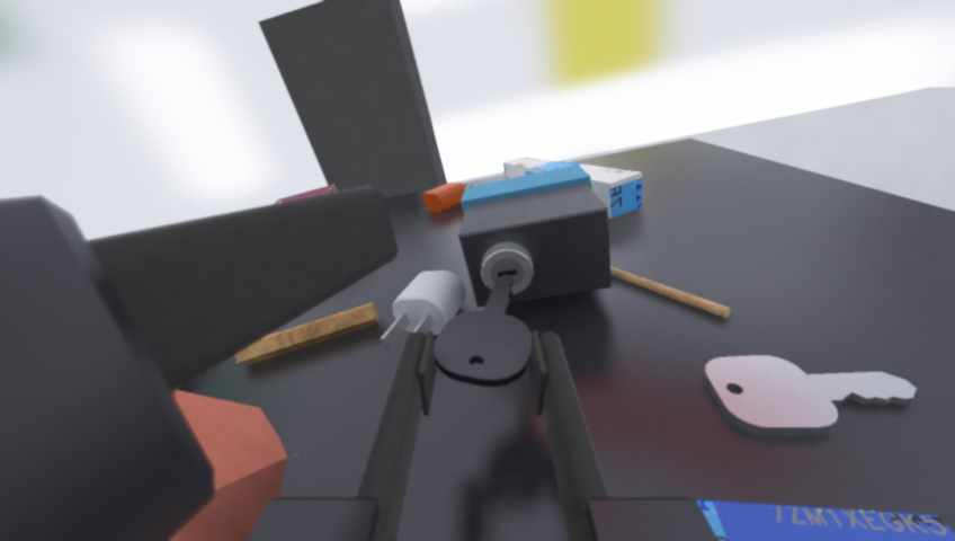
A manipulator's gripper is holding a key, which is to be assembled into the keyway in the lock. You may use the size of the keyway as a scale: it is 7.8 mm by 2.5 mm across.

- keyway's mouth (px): (507, 273)
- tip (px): (507, 277)
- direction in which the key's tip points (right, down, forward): [0.25, -0.48, 0.84]
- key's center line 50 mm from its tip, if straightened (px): (510, 376)
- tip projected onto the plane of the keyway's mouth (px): (507, 272)
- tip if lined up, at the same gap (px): (507, 278)
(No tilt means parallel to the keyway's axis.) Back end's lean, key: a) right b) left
b
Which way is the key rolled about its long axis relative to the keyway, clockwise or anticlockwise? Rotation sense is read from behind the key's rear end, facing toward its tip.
clockwise
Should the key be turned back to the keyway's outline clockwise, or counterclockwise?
counterclockwise
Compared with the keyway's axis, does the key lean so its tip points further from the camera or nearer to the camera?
nearer
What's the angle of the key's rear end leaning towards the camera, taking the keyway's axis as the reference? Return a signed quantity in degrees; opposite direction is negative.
-2
